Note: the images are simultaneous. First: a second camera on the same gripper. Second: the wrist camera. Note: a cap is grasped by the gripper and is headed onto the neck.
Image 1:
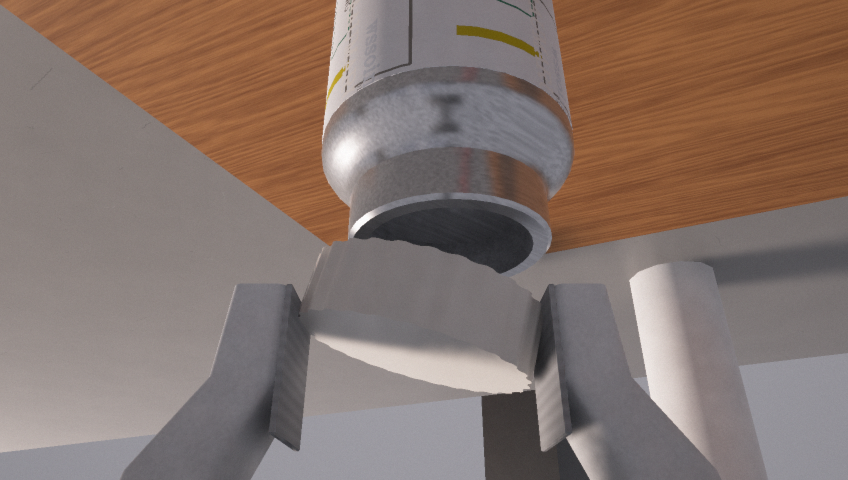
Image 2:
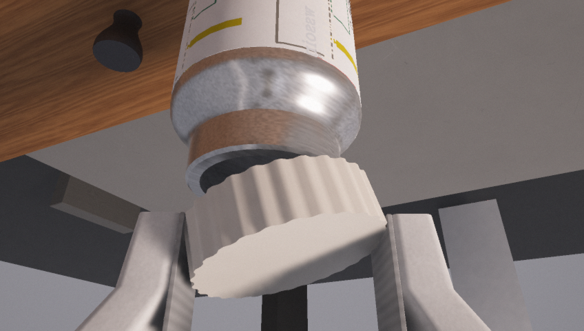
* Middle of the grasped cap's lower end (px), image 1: (429, 291)
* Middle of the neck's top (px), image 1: (449, 249)
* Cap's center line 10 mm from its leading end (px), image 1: (416, 337)
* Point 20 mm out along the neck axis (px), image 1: (451, 342)
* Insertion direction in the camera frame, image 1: [0.00, -0.88, 0.48]
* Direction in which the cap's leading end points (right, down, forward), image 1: [0.27, -0.87, 0.41]
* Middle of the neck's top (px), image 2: (264, 187)
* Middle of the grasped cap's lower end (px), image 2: (278, 210)
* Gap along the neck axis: 8 mm
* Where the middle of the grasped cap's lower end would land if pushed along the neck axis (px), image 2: (279, 182)
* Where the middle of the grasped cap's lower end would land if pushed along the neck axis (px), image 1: (428, 256)
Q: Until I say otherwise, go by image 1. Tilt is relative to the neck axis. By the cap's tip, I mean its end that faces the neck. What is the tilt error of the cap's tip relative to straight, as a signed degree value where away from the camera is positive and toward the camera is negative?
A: -3°
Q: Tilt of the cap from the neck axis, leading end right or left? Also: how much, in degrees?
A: Right, 15 degrees
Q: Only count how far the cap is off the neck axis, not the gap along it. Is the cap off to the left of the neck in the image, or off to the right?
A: It's off to the left.
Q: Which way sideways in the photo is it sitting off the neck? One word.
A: left
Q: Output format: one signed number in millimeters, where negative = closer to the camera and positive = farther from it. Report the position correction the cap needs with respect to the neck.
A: -3
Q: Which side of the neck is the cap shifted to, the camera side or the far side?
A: The far side, 3 mm.
